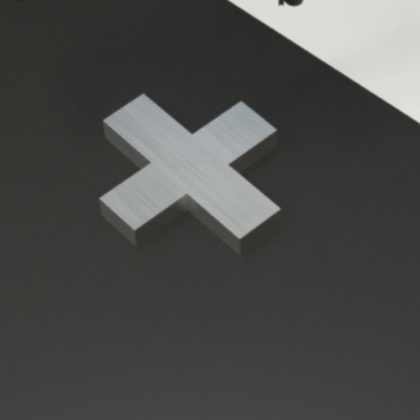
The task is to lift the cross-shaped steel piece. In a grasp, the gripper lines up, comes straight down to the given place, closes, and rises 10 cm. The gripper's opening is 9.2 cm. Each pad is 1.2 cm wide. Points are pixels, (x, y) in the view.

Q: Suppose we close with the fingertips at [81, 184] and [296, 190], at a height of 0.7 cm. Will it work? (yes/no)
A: yes
